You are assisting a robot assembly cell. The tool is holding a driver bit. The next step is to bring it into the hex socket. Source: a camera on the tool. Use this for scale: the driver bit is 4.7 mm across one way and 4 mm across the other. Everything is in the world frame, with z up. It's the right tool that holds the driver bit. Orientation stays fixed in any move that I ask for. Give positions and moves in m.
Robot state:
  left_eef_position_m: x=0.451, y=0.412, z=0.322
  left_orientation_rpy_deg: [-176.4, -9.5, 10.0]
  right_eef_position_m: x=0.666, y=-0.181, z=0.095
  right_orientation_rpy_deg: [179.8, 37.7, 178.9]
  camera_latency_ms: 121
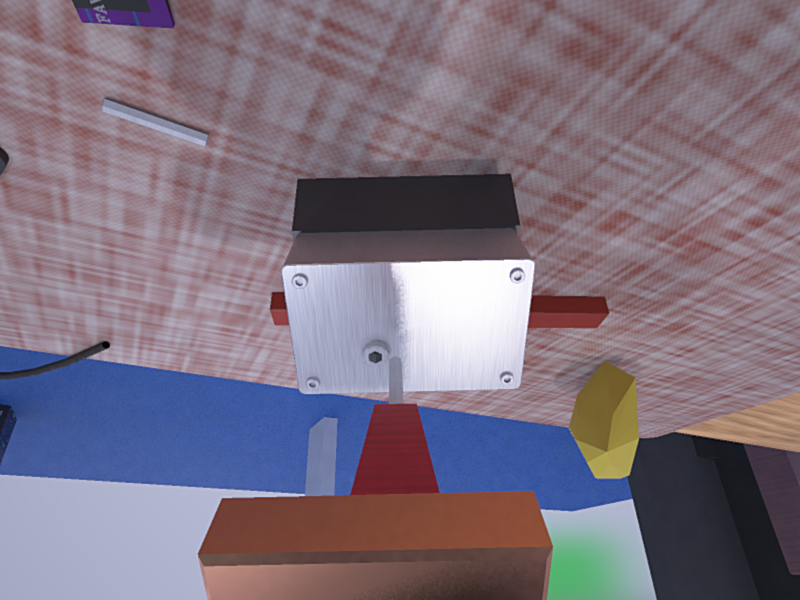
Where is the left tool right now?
x=0.451, y=0.412, z=0.322
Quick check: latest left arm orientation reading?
[-176.4, -9.5, 10.0]
